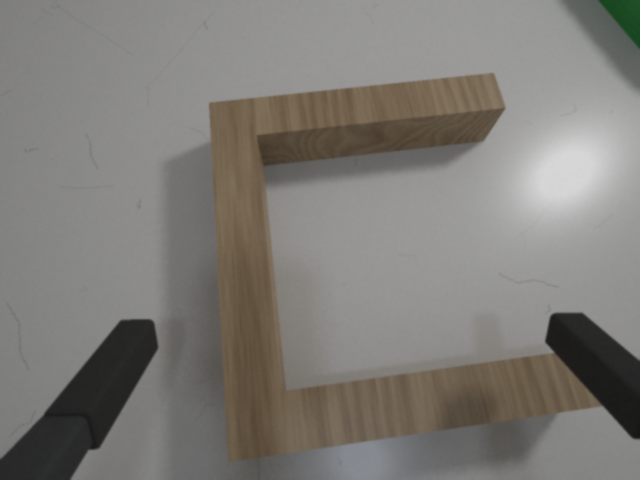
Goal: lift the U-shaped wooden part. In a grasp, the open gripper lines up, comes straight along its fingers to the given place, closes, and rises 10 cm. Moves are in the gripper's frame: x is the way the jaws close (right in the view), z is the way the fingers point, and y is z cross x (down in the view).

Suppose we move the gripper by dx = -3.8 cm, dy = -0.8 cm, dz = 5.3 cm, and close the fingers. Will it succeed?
Yes

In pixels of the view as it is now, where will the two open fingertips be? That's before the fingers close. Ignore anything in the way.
[102, 241] and [379, 237]
